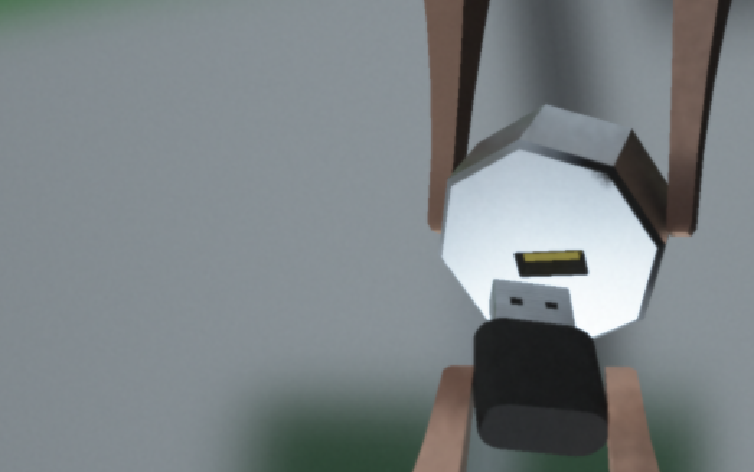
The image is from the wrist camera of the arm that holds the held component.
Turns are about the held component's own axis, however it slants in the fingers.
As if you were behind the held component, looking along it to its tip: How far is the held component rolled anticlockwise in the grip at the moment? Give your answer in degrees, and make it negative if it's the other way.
-12
